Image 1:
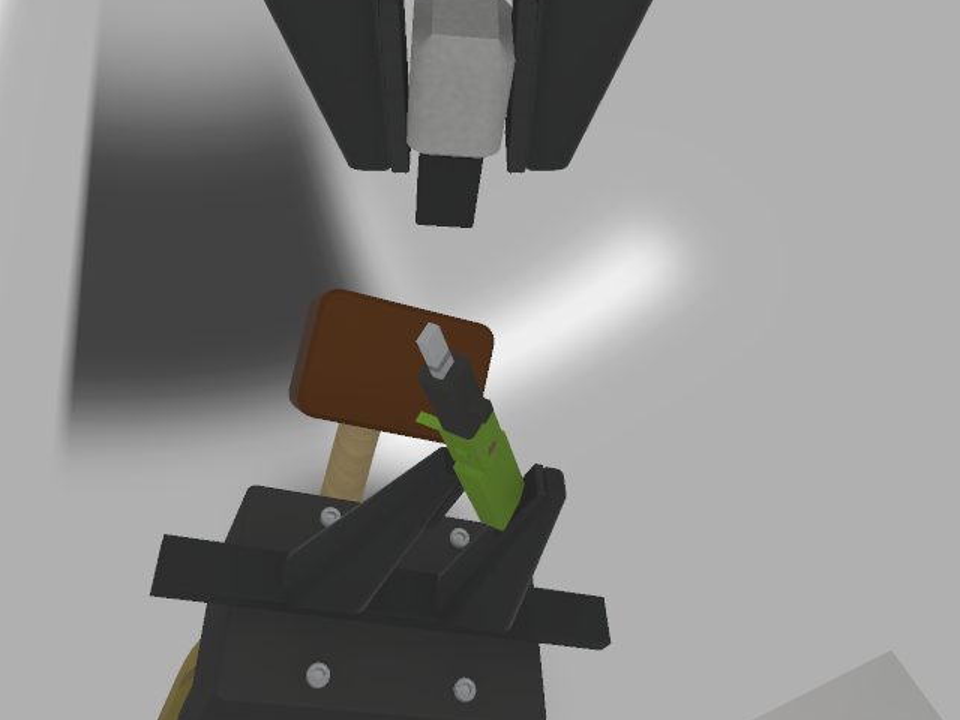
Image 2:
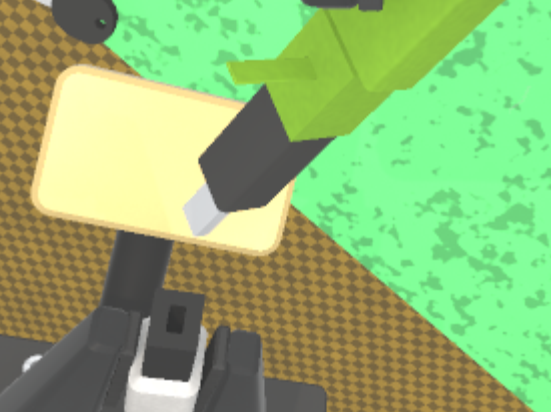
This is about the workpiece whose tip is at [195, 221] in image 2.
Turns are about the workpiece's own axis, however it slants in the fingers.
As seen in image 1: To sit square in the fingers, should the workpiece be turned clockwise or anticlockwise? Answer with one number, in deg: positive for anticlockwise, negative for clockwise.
31

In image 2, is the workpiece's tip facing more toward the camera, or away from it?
away

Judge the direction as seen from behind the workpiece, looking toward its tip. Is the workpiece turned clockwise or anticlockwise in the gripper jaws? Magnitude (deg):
31° anticlockwise
